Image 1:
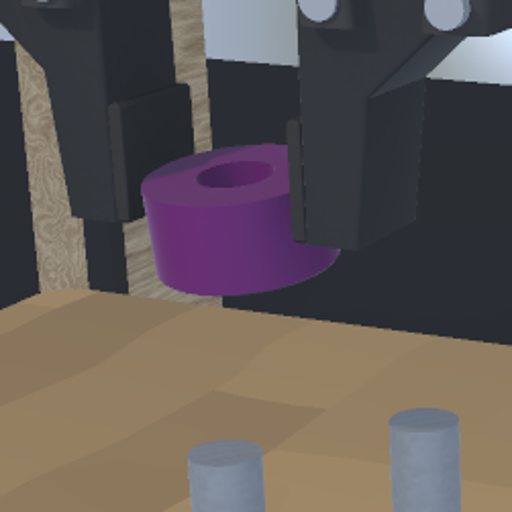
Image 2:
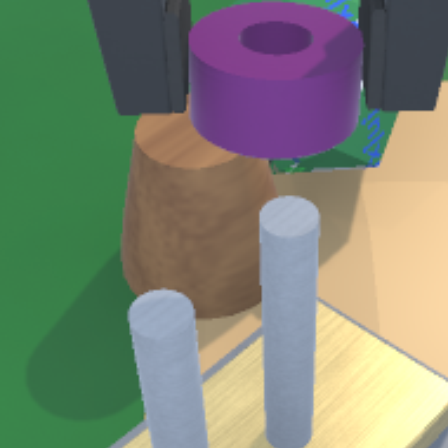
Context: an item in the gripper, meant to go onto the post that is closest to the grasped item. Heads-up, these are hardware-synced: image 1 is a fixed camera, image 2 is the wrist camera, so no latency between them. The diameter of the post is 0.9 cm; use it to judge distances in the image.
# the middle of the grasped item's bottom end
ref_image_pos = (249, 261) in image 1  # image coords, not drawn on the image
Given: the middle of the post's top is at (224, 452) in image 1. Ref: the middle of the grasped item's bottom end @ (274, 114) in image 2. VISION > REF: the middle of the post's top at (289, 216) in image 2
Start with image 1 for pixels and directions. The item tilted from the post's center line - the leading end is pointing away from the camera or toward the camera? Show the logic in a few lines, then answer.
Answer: Leading end at (249, 261)
10 mm back along its center line: (236, 182)
If it were straight, that would be at (244, 180)
The difference has a component of 1.6 px toward the camera
At about 2.01 px/mm, that's 1.6 / 2.01 = 0.8 mm
Its tail end leans asin(0.8 / 10) = 5° that way, so its leading end points away from the camera
=> away
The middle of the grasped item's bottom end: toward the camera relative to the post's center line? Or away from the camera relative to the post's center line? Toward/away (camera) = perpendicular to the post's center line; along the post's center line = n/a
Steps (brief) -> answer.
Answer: Image 1: leading end at (249, 261), post at (224, 452)
Image 2: leading end at (274, 114), post at (289, 216)
Let g be the gap along the axis, d the offset away from image 1's camera, and s the offset to the right in image 1
s ≈ 4.4 mm
In image 1 it looks 22.7 mm out along the axis: 0.93 g + 0.37 d = 22.7
In image 2 it looks 13.3 mm out along the axis: 0.72 g - 0.57 d - 0.39 s = 13.3
Solving: g = 23.2 mm, d = 3.0 mm
=> away
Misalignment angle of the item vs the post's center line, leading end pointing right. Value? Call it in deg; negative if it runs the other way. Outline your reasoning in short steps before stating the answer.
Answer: Leading end at (249, 261)
10 mm back along its center line: (236, 182)
If it were straight, that would be at (244, 180)
The difference has a component of 7.9 px left
At about 8.62 px/mm, that's 7.9 / 8.62 = 0.9 mm
Its tail end leans asin(0.9 / 10) = 5° that way, so its leading end points right
=> 5
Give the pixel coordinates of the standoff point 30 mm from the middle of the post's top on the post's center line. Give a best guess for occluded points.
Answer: (208, 215)
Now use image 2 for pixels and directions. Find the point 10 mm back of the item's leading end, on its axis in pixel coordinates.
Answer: (275, 45)
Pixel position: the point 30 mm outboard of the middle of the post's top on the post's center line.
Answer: (288, 48)
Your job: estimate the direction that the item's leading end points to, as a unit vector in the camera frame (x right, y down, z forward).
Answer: [-0.01, 0.90, 0.43]
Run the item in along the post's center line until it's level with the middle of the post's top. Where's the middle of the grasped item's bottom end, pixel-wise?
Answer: (276, 240)
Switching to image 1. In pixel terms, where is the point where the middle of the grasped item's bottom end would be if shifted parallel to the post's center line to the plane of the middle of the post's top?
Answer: (260, 440)
